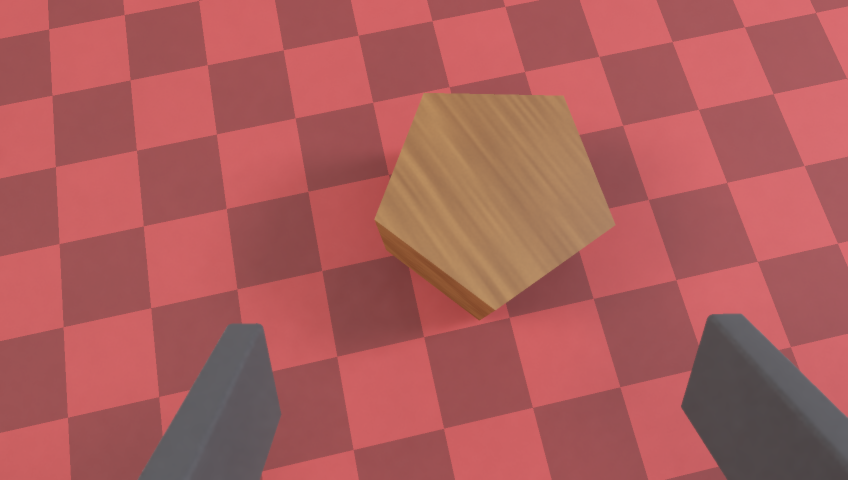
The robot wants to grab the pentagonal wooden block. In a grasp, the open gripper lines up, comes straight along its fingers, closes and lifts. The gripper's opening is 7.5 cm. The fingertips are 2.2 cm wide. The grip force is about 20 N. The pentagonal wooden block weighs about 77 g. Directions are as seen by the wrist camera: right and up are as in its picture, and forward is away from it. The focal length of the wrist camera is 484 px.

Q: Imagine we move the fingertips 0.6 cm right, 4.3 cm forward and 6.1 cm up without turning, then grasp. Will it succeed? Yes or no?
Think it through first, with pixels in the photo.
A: Open fingertips: [345, 98] and [624, 92]
Their height above the table: 5.6 cm
Way in: clear.
Between the pads: nothing. They close 1.0 cm short of it.
Answer: No
